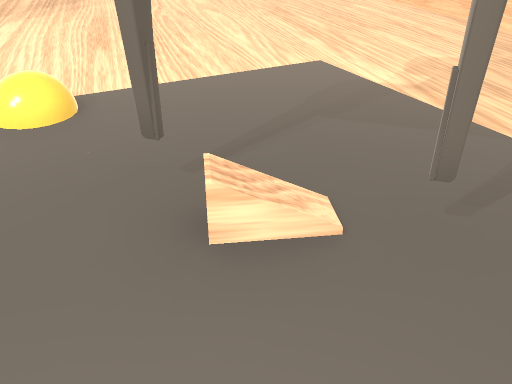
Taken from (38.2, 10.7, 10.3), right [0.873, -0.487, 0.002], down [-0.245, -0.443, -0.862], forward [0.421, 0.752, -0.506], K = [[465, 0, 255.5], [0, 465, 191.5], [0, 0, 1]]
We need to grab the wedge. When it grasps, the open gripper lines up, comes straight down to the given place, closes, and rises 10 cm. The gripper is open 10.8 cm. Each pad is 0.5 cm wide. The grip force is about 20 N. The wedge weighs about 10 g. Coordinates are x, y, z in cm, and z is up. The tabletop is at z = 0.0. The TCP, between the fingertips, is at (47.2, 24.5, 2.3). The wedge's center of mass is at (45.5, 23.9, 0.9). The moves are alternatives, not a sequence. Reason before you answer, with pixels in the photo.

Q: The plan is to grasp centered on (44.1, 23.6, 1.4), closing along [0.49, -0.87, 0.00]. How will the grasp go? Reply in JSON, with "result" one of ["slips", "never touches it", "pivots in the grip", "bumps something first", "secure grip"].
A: Open fingertips: (117, 170) and (370, 256)
Their height above the table: 1.4 cm
Way in: clear.
The fingers overlap it by 1.2 cm from their tips.
They meet a corner or a slope.
That's too steep for friction to hold.
Answer: {"result": "slips"}

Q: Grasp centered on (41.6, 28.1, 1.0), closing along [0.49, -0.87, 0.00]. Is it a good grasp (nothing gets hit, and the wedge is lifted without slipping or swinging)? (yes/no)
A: Open fingertips: (40, 150) and (232, 218)
Their height above the table: 1.0 cm
Way in: a finger hits the wedge at (229, 188).
Answer: no
